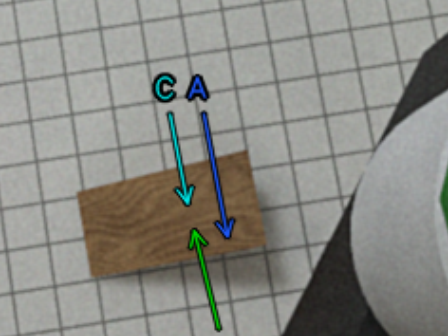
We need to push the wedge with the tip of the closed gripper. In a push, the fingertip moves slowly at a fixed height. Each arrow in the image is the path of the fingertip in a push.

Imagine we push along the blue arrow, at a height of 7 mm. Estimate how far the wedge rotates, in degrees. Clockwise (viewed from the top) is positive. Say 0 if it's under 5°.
53
